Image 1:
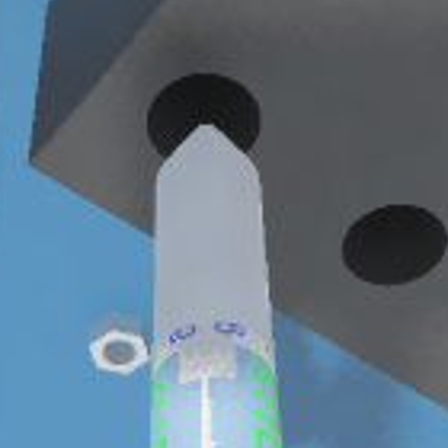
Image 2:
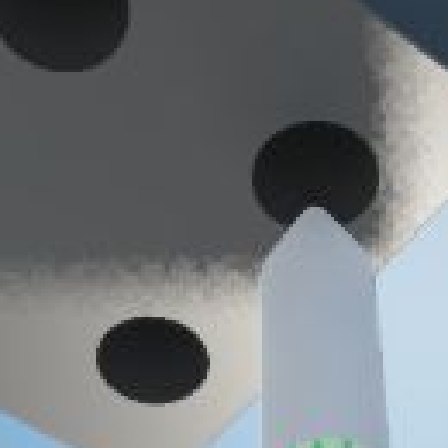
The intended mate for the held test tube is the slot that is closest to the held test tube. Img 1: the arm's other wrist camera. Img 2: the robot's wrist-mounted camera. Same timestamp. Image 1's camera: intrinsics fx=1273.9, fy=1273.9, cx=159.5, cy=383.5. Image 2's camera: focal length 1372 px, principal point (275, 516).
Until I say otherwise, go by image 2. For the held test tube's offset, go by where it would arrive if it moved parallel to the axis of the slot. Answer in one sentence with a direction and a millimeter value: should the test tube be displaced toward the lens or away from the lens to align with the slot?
It should be displaced 2 mm toward the lens.
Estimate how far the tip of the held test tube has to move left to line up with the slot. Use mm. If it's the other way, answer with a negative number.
0
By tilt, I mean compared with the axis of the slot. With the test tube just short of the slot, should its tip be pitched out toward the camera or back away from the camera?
Back away from the camera
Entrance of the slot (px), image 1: (203, 123)
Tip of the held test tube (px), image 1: (206, 134)
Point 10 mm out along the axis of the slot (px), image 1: (205, 160)
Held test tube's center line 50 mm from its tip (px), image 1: (213, 356)
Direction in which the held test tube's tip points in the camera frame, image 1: [0.01, -0.70, 0.72]
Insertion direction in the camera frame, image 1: [0.00, -0.72, 0.70]
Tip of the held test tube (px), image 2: (314, 217)
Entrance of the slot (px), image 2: (315, 178)
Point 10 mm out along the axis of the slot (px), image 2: (316, 218)
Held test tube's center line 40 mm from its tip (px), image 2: (323, 414)
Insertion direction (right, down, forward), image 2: [0.00, -0.72, 0.70]
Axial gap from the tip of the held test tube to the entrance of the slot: 6 mm
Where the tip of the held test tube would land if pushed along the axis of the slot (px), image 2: (313, 192)
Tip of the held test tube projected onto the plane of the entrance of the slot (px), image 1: (205, 110)
